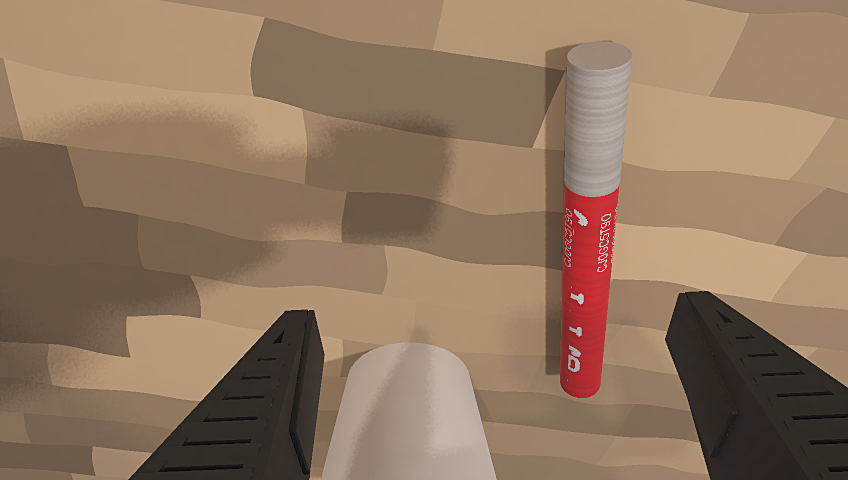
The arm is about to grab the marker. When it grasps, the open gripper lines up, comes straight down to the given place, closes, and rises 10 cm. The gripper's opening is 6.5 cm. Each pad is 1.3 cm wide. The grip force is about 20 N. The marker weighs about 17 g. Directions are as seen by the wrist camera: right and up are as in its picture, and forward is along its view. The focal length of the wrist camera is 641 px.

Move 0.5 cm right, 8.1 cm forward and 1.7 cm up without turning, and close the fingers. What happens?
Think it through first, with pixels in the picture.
Open fingertips: [376, 241] and [584, 231]
Their height above the table: 1.2 cm
Way in: a finger hits the marker at [593, 253].
Answer: A finger hits the marker on the way in.

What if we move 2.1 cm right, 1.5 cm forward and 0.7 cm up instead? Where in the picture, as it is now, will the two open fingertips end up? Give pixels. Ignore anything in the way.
[433, 290] and [746, 275]
